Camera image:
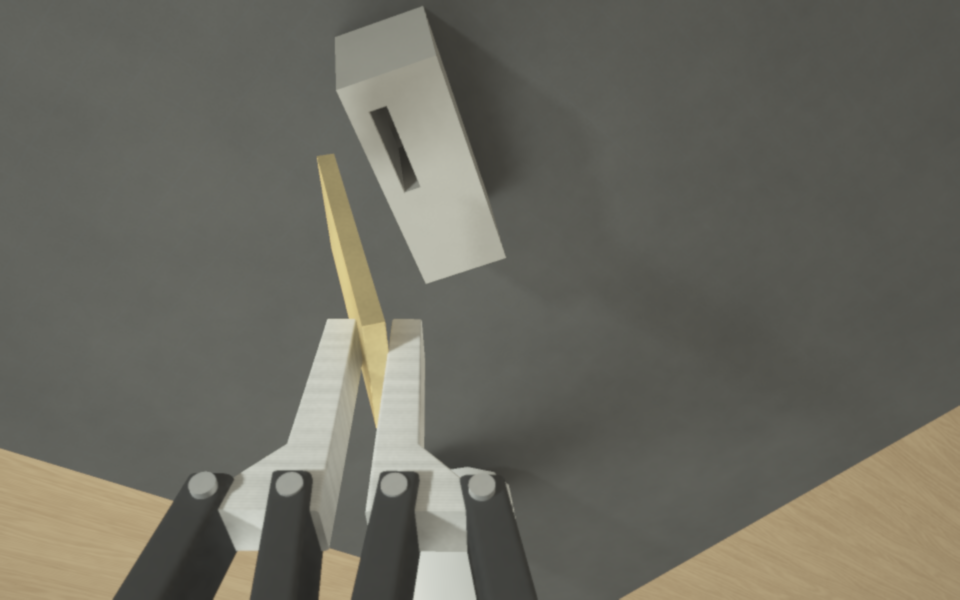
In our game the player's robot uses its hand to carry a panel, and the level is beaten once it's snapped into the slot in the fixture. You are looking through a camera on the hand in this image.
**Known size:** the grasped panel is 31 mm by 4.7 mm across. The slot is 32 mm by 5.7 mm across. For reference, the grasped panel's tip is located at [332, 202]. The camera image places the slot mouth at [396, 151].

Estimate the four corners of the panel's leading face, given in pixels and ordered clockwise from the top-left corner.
[316, 155], [333, 153], [347, 244], [331, 247]
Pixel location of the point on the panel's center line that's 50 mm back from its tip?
[362, 310]
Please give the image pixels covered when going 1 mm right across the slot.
3.1
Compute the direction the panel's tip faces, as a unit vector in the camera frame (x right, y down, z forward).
[-0.29, -0.60, 0.74]
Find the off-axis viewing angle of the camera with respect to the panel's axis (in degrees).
31.7 deg
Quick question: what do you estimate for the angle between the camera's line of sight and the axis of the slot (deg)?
31.0 deg
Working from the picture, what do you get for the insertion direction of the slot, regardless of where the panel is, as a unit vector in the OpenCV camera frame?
[-0.15, -0.66, 0.73]
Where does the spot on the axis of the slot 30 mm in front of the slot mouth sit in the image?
[403, 205]
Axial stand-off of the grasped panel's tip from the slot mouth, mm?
28 mm
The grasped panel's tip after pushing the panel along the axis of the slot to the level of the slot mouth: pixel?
[331, 151]
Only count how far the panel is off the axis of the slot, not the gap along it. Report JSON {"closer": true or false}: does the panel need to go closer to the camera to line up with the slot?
{"closer": false}
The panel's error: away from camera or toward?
Toward the camera.
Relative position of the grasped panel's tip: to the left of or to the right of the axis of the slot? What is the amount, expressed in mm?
Left, 20 mm
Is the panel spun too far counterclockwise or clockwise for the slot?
Clockwise
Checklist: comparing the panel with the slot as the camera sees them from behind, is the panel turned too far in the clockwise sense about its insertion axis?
Yes
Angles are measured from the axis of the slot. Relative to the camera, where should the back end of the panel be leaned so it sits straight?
Away from the camera
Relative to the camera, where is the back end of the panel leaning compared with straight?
Toward the camera
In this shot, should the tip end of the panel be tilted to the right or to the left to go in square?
It should be tilted to the right.
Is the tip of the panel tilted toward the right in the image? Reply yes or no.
no
